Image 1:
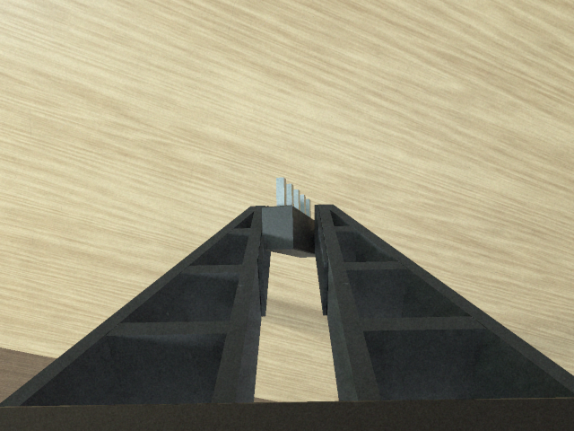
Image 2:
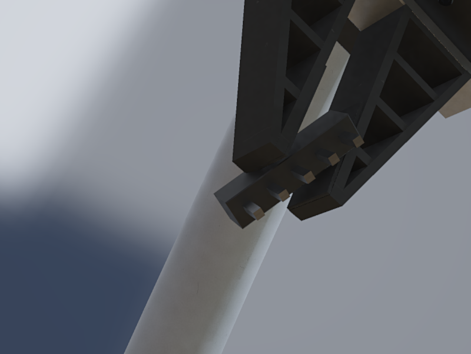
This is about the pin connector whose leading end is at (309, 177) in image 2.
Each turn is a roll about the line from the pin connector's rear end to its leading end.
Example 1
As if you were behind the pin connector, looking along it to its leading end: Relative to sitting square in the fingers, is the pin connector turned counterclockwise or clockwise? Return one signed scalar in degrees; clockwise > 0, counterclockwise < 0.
-16
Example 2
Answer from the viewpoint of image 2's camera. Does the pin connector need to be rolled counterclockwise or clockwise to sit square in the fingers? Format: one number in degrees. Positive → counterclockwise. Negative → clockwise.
16
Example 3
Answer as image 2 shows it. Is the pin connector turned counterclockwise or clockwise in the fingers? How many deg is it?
clockwise, 16°
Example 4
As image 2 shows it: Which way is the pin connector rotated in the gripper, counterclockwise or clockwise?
clockwise
